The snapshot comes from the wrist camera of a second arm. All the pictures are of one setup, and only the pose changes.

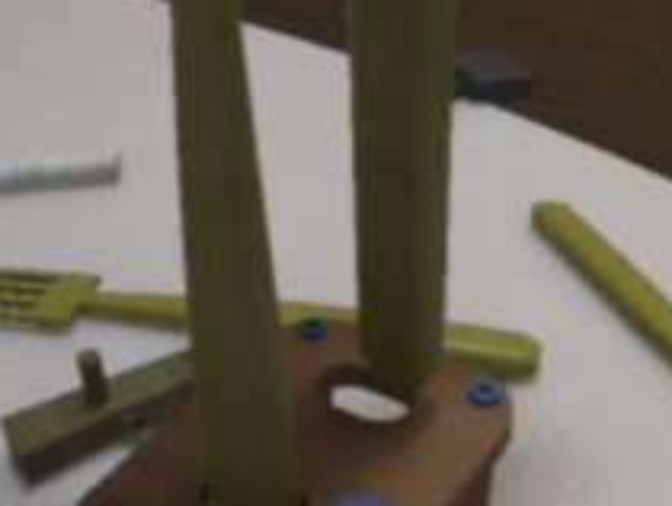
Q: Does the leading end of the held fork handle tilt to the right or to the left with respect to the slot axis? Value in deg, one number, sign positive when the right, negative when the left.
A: 1

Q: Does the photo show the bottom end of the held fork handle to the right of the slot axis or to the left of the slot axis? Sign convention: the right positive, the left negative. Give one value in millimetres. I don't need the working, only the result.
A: 5

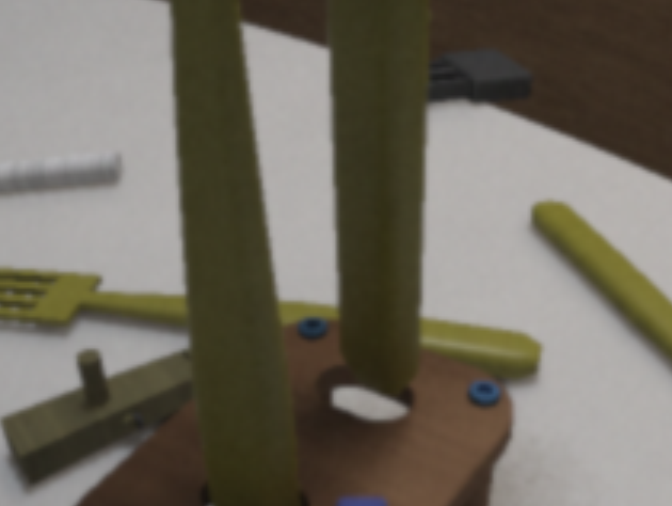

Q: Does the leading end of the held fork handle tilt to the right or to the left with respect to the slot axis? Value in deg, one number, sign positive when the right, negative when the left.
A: 1

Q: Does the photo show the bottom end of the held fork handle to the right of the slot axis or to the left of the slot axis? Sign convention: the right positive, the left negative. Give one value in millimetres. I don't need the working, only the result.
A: 2

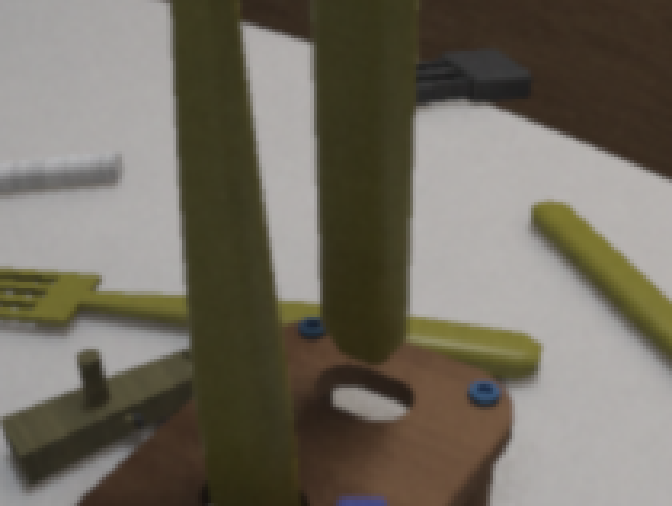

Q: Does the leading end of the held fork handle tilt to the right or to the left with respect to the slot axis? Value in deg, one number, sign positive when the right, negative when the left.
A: 0

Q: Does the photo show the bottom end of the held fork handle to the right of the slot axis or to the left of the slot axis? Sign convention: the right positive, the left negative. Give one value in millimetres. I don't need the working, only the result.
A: 0

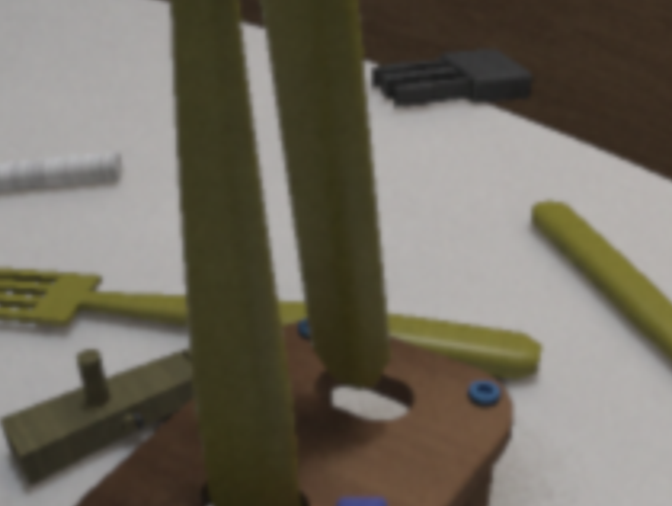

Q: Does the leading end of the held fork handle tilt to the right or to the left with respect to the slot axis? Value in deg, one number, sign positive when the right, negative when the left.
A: 5

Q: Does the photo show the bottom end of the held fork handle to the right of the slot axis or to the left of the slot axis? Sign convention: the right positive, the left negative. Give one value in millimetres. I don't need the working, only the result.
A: -1

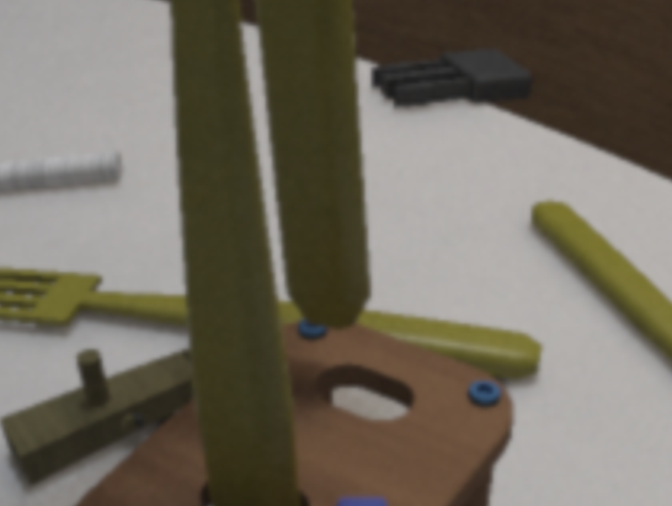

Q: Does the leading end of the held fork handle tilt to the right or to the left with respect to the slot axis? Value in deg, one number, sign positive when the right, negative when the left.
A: 3

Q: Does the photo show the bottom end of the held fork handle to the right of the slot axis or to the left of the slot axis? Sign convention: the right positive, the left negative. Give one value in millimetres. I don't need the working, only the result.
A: -4

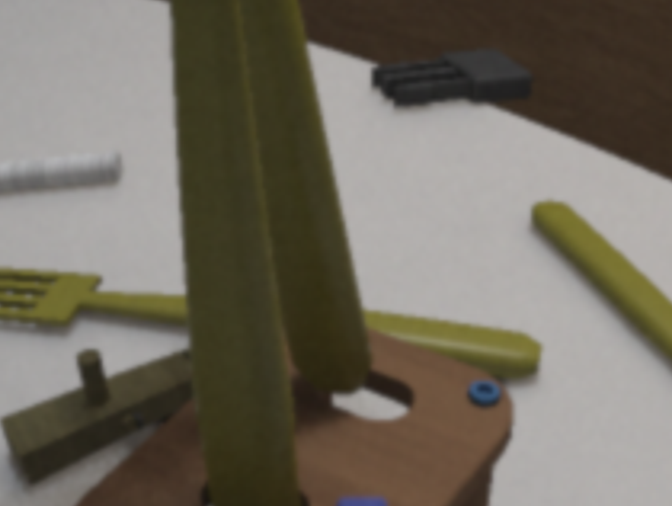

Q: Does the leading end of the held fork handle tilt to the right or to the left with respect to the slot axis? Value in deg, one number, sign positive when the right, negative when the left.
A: 10

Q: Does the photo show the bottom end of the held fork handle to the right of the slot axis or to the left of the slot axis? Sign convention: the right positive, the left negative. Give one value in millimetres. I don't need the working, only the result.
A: -4

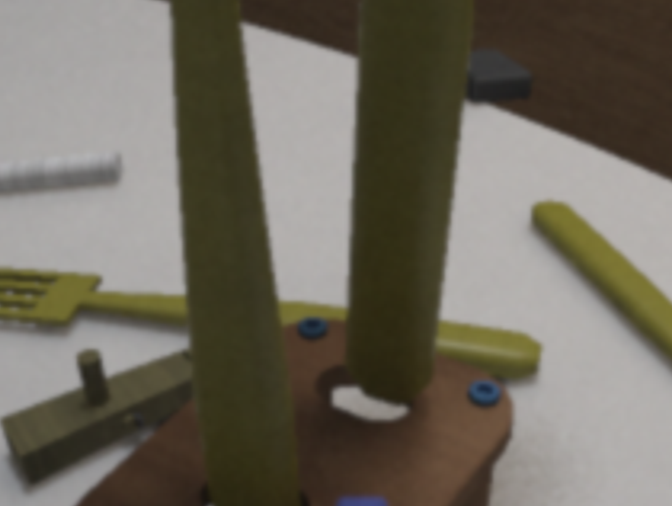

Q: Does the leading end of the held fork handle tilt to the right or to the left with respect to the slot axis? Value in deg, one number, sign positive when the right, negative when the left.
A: -3

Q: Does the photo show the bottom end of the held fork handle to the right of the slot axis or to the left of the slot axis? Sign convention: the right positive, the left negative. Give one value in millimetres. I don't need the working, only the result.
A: 3

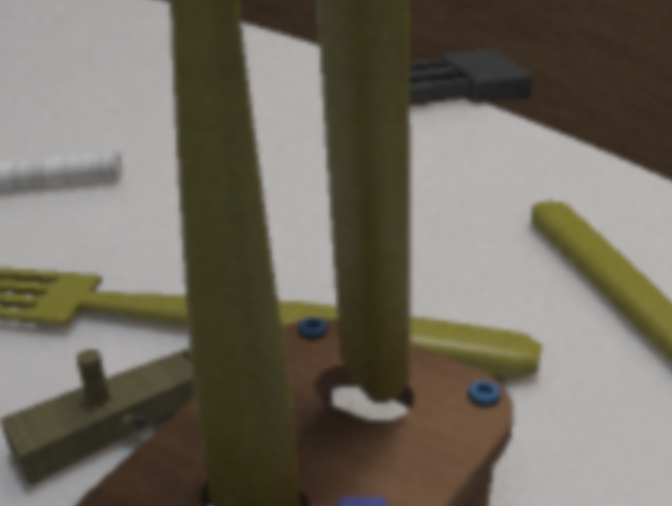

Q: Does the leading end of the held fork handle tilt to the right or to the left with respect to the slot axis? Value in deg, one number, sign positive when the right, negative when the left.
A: 2

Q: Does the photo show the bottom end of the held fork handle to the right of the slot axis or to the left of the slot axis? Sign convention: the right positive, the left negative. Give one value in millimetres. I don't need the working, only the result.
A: 2
